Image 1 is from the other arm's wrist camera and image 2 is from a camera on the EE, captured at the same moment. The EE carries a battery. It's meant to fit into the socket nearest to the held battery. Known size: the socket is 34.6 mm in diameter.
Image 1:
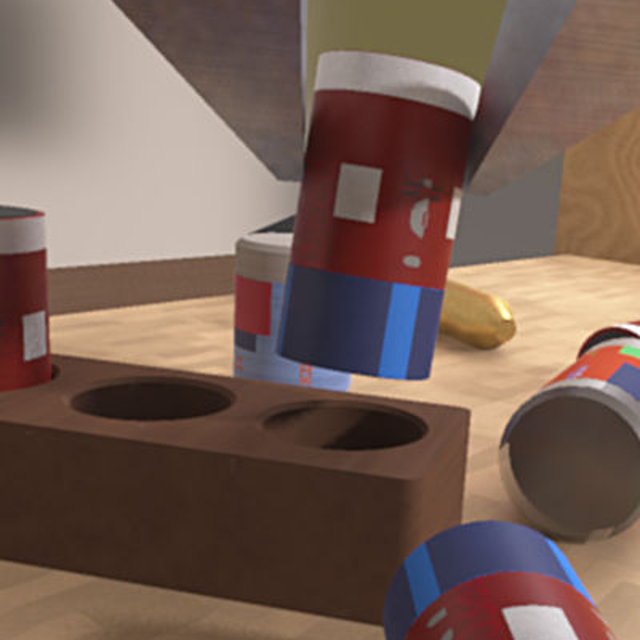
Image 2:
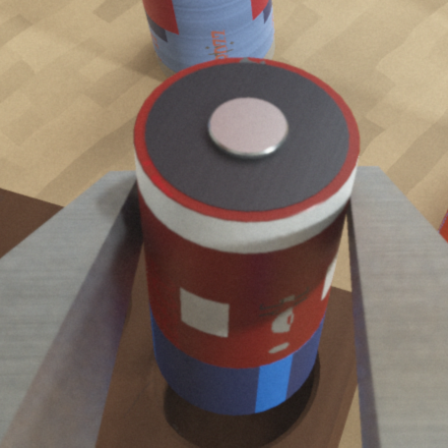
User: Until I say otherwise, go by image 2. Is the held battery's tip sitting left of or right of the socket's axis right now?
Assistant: Right
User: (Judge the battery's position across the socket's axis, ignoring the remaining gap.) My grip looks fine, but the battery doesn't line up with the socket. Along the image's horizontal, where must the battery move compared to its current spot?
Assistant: To the left of it.
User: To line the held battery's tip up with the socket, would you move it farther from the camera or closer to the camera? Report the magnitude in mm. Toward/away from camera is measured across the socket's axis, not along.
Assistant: 1 mm closer
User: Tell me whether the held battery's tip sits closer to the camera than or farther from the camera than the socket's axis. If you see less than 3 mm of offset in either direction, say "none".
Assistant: none
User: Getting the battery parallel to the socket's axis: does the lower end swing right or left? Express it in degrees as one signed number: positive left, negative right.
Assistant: -8
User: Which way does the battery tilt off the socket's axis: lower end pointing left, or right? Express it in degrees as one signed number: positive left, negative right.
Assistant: +8
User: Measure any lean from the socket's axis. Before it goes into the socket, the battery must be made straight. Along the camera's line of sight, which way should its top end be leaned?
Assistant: Toward the camera
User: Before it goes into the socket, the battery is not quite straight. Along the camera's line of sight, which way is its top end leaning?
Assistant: Away from the camera
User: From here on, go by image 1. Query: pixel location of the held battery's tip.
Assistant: [353, 365]
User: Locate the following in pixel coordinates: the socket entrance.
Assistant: [342, 423]
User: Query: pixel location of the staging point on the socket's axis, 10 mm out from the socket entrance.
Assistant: [344, 377]
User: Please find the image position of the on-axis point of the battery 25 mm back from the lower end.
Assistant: [372, 248]
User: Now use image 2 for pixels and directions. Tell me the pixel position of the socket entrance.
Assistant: [233, 368]
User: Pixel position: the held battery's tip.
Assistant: [236, 338]
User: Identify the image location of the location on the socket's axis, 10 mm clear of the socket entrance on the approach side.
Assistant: [228, 351]
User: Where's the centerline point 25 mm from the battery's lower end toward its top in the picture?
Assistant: [240, 269]
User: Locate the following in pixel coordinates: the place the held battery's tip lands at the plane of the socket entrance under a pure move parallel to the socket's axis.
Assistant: [241, 360]
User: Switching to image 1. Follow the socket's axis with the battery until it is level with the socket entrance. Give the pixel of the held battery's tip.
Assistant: [350, 421]
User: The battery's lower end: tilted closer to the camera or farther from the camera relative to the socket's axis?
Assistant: Closer
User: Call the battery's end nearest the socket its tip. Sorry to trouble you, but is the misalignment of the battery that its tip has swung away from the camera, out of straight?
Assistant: No
